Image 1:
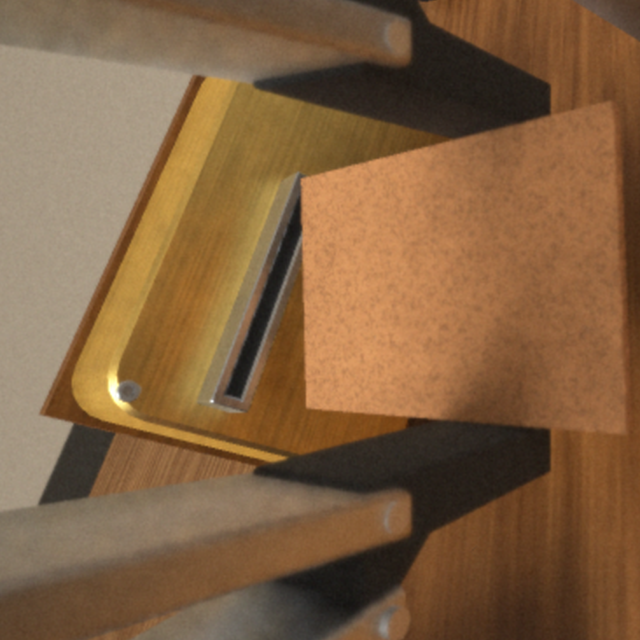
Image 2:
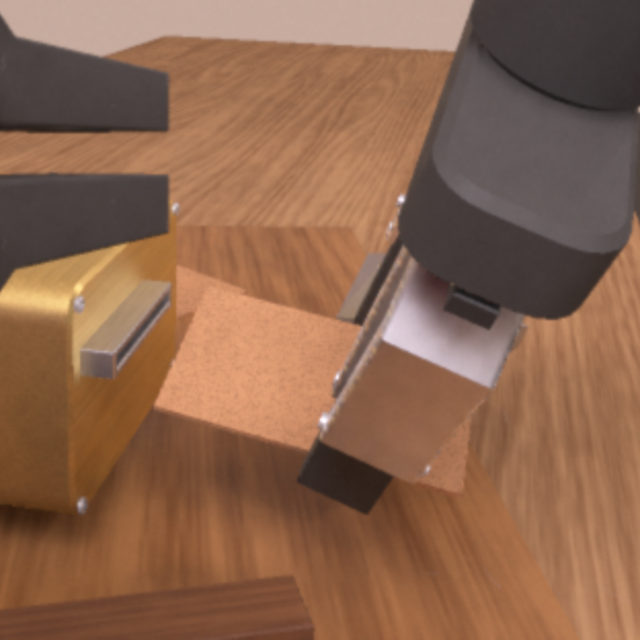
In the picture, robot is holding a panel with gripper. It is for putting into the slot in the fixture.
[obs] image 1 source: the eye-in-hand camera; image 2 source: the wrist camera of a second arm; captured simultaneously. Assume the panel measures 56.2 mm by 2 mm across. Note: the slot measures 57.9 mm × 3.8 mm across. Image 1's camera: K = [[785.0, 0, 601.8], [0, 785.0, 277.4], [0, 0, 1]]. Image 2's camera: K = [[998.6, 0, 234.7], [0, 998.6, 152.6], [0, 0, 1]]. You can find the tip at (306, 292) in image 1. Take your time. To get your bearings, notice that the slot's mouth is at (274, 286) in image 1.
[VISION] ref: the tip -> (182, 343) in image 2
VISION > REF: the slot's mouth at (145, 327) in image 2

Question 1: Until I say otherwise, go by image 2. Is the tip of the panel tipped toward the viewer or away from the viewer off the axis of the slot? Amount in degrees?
3° toward
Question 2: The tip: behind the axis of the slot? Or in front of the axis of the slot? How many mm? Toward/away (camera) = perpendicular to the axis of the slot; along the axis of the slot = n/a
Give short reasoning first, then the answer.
Image 2: tip at (182, 343), slot at (145, 327)
Image 1: tip at (306, 292), slot at (274, 286)
Let g be the gap along the axis, d the offset away from image 2's camera, and s the offset downward in image 2
s ≈ 4.1 mm
In image 2 it looks 12.9 mm out along the axis: 0.96 g + 0.28 d = 12.9
In image 1 it looks 6.5 mm out along the axis: 0.37 g + 0.84 d + 0.41 s = 6.5
Solving: g = 13.5 mm, d = -0.2 mm
=> 0.2 mm in front
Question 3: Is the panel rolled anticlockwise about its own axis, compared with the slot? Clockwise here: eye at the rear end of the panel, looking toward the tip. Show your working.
Across its tip, its midline runs from (154, 406) to (207, 288)
Matched to the slot, that would run from (157, 379) to (203, 313)
So it's rolled about 22° anticlockwise
=> yes
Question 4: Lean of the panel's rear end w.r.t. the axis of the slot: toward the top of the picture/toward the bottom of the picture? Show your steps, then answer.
Tip at (182, 343)
50 mm back along its center line: (326, 383)
If it were straight, that would be at (330, 361)
The difference has a component of 23.1 px toward the bottom of the picture
At about 3.13 px/mm, that's 23.1 / 3.13 = 7.4 mm
Its rear end leans asin(7.4 / 50) = 9° that way, so its tip points toward the top of the picture
=> down
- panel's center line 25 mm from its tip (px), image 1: (367, 287)
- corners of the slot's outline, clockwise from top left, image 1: (304, 184), (317, 190), (241, 398), (226, 394)
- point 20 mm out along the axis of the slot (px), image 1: (306, 276)
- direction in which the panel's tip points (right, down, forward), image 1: [-0.78, 0.06, 0.62]
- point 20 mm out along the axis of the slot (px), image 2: (202, 333)
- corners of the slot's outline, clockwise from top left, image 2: (169, 291), (169, 301), (117, 368), (117, 357)
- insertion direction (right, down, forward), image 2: [-0.98, -0.07, 0.21]
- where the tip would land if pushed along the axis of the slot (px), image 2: (144, 339)
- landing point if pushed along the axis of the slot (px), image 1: (285, 298)
